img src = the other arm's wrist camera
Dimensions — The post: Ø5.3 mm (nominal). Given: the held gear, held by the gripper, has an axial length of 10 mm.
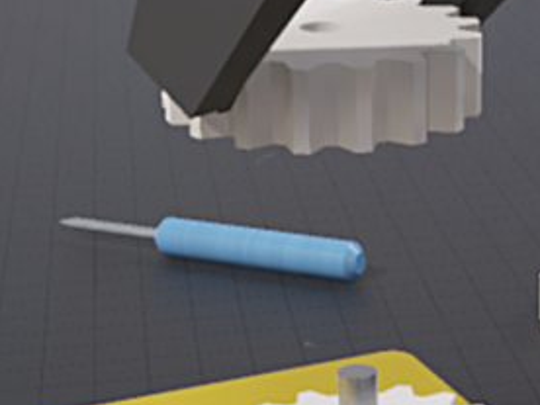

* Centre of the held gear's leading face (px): (323, 105)
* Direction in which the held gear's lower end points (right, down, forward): [-0.02, 0.91, 0.40]
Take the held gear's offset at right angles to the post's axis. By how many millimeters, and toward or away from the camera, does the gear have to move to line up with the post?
2.1 mm toward the camera.
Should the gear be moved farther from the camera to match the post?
No
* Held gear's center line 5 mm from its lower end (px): (322, 66)
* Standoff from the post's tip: 35.4 mm
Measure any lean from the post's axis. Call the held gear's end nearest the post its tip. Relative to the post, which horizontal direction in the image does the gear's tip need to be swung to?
Right
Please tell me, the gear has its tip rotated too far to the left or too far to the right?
Too far to the left.
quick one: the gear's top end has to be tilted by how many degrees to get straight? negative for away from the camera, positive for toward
-2.6°
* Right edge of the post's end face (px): (377, 370)
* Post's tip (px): (356, 371)
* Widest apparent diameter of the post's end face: 41 px
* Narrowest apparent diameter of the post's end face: 15 px
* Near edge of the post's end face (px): (357, 379)
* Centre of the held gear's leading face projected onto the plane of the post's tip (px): (338, 366)
